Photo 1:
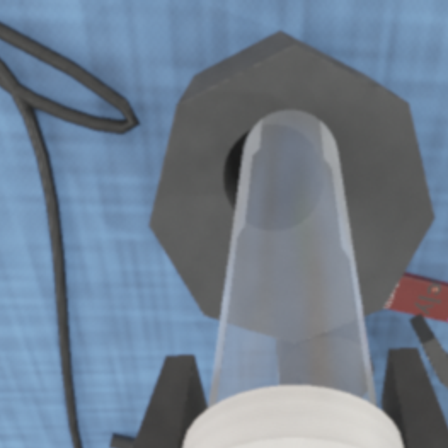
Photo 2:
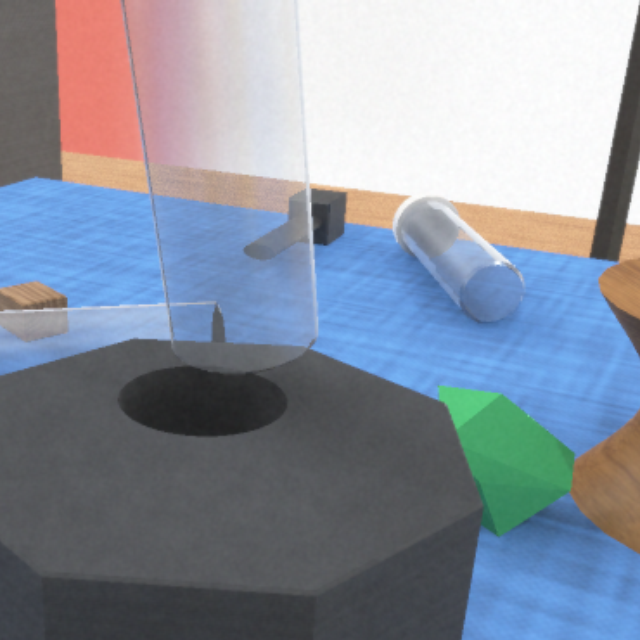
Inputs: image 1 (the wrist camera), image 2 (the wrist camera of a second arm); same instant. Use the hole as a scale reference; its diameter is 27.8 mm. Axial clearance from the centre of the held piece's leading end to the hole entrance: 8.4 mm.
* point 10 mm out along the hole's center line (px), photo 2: [203, 341]
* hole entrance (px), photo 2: [202, 398]
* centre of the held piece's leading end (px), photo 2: [245, 341]
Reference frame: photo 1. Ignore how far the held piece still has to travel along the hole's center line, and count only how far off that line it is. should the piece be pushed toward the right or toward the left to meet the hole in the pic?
toward the left
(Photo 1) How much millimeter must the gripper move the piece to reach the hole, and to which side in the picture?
4.1 mm to the left
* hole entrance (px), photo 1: [274, 181]
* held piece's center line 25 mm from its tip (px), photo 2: [229, 195]
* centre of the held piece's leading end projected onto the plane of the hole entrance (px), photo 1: [288, 152]
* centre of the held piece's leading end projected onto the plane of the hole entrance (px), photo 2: [243, 387]
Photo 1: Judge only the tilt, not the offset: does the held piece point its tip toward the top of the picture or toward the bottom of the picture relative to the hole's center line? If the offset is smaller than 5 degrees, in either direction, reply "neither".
up
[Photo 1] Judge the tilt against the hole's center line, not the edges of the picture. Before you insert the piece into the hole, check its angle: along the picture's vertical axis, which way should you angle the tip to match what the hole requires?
Down
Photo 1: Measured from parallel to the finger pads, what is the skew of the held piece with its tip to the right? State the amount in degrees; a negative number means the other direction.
0
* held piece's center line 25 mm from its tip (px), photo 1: [291, 208]
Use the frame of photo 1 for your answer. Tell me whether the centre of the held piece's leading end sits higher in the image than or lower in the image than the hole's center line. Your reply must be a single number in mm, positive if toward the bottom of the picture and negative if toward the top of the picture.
-7.1
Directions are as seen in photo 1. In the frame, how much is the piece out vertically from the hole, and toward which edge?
7.1 mm, toward the top edge
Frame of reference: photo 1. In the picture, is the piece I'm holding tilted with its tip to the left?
No
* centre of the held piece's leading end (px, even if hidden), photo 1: [290, 160]
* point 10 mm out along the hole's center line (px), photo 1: [275, 192]
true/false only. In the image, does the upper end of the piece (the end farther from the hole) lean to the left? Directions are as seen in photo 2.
true
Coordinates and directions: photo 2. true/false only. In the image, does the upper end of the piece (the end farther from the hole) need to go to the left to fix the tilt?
false
